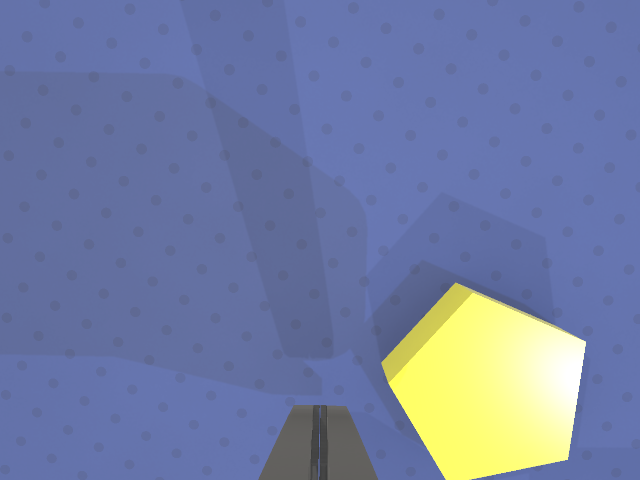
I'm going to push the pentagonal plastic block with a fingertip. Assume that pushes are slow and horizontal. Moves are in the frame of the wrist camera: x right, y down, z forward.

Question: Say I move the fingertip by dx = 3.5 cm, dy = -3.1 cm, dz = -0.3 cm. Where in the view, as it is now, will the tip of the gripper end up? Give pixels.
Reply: (442, 310)

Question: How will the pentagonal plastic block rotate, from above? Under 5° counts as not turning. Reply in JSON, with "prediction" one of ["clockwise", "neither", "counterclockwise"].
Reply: {"prediction": "clockwise"}

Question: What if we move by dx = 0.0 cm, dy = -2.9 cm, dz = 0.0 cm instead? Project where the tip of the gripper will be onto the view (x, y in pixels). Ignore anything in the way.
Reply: (320, 312)
